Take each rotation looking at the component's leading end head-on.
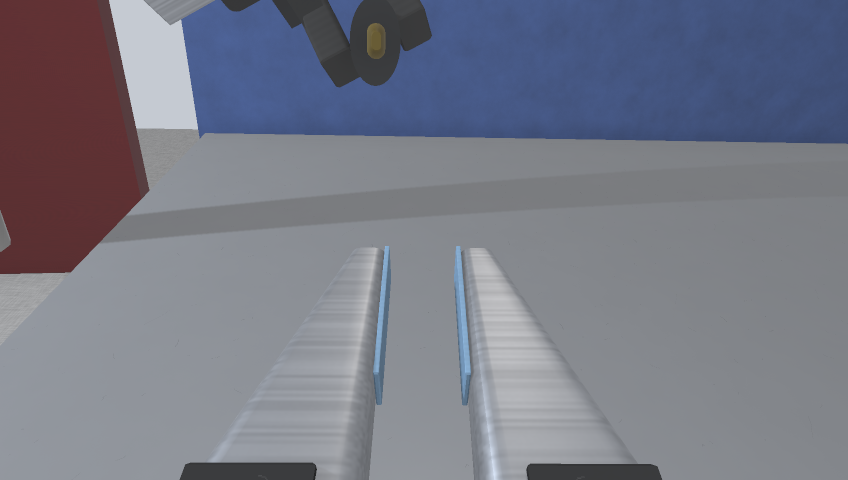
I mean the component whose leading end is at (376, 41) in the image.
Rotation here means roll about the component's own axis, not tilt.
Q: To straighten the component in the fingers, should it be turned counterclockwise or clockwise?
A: counterclockwise

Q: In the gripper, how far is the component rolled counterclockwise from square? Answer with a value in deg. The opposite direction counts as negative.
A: -29
